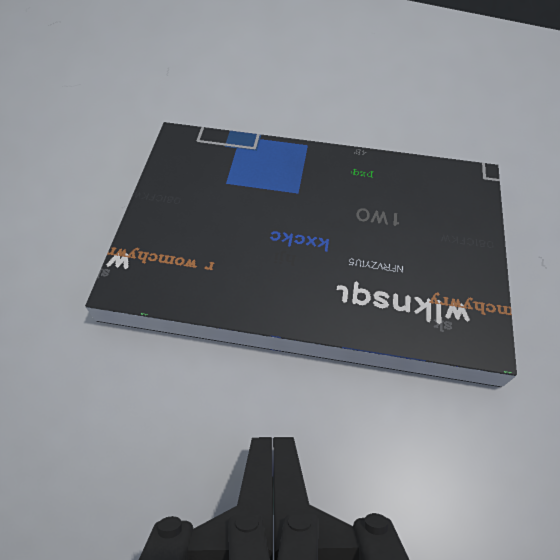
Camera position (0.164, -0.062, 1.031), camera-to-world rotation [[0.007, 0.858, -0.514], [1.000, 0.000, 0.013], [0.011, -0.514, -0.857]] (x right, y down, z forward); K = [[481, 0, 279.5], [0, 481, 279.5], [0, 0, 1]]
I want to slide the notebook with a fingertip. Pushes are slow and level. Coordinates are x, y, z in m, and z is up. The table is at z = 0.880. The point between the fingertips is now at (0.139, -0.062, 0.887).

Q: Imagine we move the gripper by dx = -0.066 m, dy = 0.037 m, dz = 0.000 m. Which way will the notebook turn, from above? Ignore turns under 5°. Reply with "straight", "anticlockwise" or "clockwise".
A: anticlockwise

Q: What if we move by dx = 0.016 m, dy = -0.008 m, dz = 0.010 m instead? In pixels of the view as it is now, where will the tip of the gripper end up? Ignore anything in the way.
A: (241, 523)
